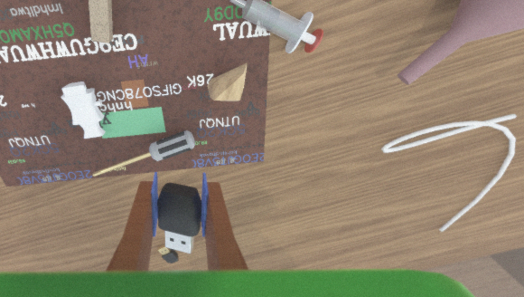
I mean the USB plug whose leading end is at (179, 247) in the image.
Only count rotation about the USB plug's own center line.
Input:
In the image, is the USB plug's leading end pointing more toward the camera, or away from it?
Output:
Away
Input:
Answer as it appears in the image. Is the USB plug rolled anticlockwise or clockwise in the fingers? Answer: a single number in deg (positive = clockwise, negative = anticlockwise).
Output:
19
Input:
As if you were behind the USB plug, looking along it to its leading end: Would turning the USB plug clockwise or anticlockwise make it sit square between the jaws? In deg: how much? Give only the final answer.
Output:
Anticlockwise, 19°
